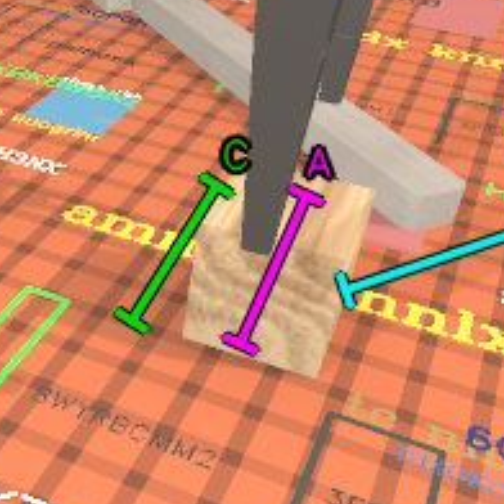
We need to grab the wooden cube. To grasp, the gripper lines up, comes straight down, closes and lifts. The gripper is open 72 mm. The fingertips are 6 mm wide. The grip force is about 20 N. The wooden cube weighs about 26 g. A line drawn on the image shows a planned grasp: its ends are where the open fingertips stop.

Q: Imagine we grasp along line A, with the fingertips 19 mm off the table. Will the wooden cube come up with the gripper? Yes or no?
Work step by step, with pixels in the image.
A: Open fingertips: (240, 343) and (306, 195)
Way in: clear.
The fingers overlap it by 16 mm from their tips.
Width at the pads: 34 mm
Once gripped, the pads press on it head-on.
Weight: about 26 g
Center of mass: (277, 265), 1 mm horizontally from the middle of where it's gripped
The pads can hold that.
Answer: Yes
